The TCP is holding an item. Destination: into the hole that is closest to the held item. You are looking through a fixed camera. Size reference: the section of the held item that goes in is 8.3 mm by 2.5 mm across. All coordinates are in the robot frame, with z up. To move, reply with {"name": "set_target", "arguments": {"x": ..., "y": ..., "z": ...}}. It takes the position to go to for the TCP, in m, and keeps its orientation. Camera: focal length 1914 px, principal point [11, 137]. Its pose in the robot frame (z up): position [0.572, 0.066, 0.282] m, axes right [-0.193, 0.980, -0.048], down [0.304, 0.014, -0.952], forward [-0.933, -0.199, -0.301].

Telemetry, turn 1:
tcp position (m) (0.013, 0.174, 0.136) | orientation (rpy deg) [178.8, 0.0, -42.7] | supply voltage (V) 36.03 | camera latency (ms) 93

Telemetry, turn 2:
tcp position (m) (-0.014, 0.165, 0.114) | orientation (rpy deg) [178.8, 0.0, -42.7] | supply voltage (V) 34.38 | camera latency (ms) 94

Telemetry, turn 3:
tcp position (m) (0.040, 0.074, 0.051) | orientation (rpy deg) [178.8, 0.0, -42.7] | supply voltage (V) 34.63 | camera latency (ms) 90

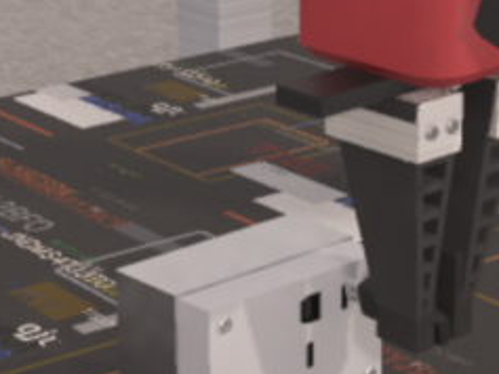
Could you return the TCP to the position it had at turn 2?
{"name": "set_target", "arguments": {"x": -0.014, "y": 0.165, "z": 0.114}}
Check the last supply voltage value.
34.63 V
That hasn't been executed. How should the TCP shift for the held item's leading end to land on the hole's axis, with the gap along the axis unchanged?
{"name": "set_target", "arguments": {"x": 0.040, "y": 0.074, "z": 0.048}}
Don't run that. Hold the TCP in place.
{"name": "set_target", "arguments": {"x": 0.040, "y": 0.074, "z": 0.051}}
